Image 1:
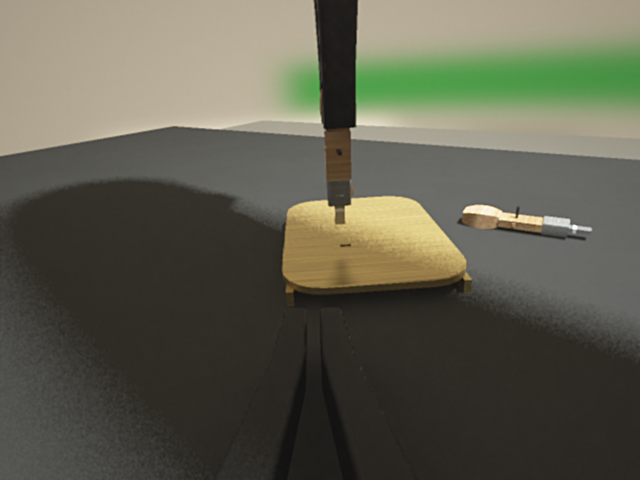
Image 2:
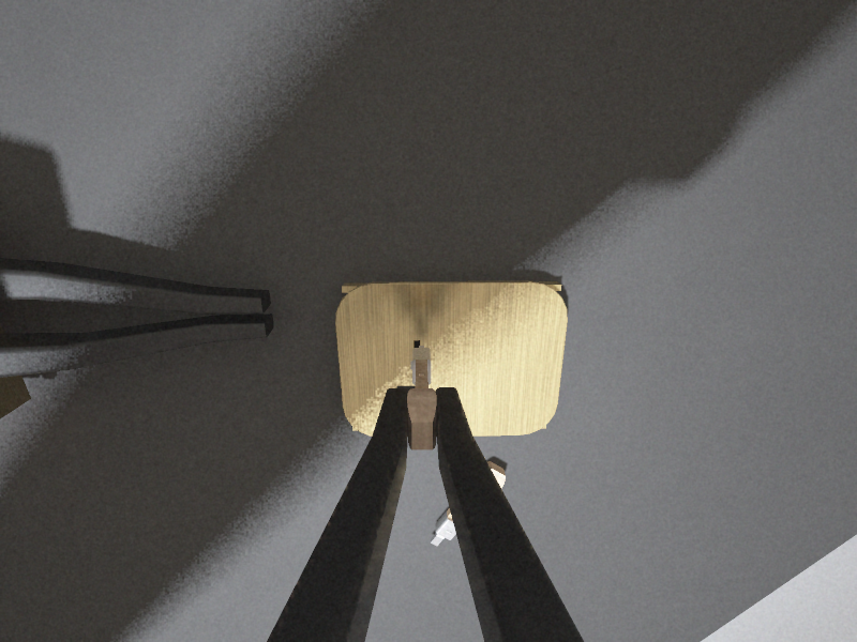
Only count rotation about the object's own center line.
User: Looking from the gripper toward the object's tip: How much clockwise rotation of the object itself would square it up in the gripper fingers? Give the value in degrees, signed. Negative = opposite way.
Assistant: 0
